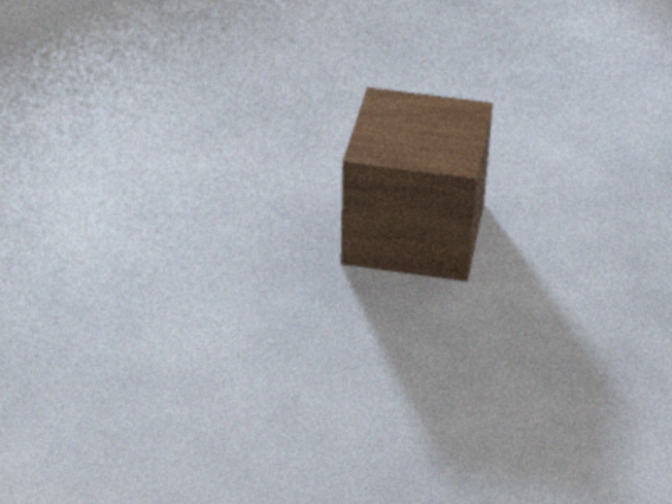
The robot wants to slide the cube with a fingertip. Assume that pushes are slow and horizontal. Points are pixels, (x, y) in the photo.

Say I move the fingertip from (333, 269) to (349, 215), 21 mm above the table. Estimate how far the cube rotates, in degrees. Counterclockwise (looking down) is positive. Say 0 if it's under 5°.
-24

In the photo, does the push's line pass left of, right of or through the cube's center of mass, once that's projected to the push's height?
Left of it

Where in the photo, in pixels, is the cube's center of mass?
(416, 183)
